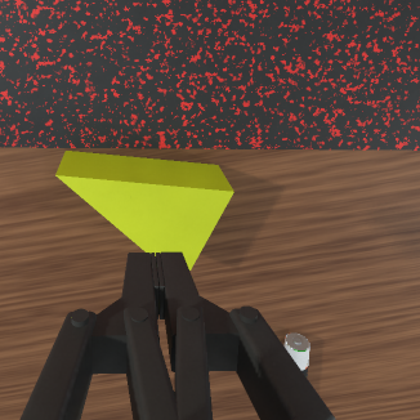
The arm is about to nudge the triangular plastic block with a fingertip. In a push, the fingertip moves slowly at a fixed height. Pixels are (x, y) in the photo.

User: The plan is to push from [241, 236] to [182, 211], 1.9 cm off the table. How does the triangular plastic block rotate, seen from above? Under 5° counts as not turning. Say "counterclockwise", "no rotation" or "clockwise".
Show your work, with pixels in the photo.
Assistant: In the photo, it goes mostly left.
The center of mass is at [156, 202].
The push's line passes through the center of mass.
Pushing left, through the center of mass, slides it with almost no turn.
Answer: no rotation
